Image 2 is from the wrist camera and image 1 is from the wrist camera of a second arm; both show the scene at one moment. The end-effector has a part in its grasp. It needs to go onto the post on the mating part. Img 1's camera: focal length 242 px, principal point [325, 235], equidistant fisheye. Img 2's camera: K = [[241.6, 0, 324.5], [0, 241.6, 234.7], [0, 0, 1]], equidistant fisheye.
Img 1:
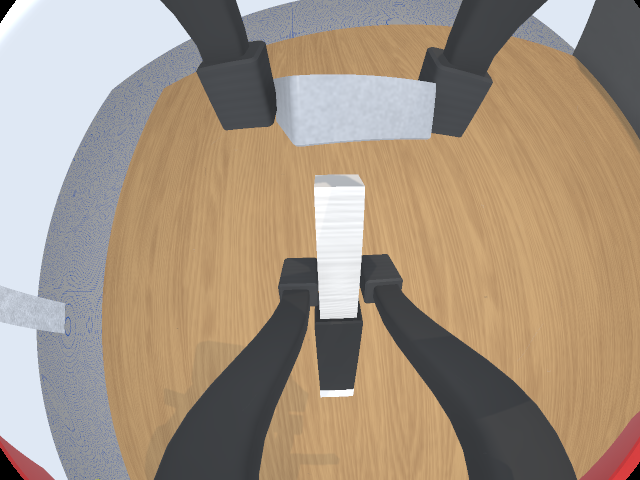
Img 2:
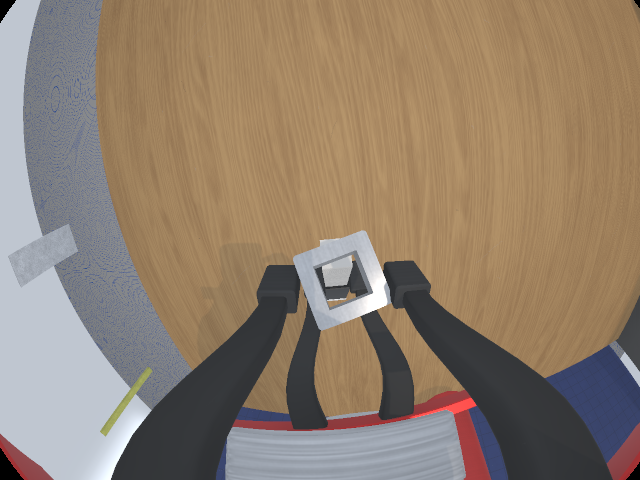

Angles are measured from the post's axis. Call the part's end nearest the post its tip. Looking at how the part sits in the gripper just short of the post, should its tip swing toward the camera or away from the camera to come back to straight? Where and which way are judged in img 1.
Its tip should swing 9° toward the camera.
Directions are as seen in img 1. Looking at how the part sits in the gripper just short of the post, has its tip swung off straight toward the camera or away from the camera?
Its tip has swung 9° away from the camera.
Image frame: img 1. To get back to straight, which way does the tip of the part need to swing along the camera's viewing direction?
Toward the camera
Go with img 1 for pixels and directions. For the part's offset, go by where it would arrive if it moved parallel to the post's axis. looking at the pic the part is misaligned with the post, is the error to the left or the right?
to the right
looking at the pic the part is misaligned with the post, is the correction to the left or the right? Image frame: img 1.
to the left
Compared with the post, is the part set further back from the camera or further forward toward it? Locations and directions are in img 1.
Further forward
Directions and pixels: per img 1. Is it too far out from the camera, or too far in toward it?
Too far in toward the camera, 13 mm.
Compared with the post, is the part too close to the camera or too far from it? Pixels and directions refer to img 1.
Too close
